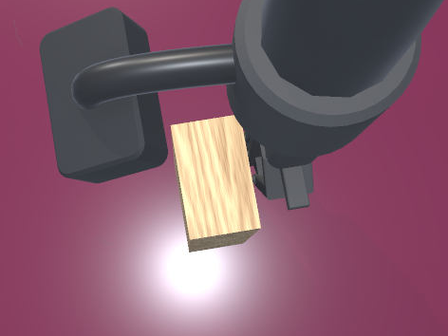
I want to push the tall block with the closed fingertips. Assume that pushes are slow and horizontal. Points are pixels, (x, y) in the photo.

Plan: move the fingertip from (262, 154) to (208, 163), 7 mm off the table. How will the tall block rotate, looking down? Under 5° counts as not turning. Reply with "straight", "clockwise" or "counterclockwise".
counterclockwise
